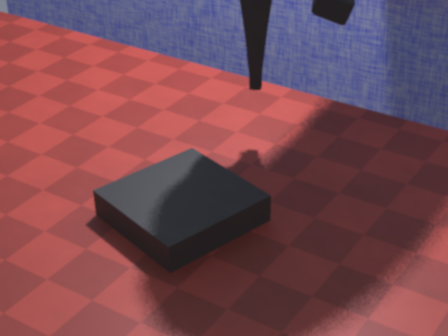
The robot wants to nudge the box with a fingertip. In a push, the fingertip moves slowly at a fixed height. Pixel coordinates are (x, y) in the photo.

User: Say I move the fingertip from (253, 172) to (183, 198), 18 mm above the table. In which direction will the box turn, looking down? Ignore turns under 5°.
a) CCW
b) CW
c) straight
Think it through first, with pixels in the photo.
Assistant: In the photo, it goes mostly left.
The center of mass is at (182, 205). Projected to the push's height, it's at (181, 201).
The push's line passes through the center of mass.
Pushing left, through the center of mass, slides it with almost no turn.
Answer: c
